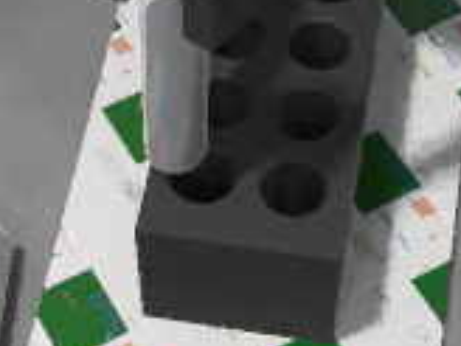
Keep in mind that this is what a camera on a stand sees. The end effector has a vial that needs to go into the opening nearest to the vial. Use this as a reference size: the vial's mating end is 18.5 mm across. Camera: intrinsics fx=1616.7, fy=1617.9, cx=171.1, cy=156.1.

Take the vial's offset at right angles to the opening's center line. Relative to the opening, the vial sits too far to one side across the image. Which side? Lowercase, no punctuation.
left
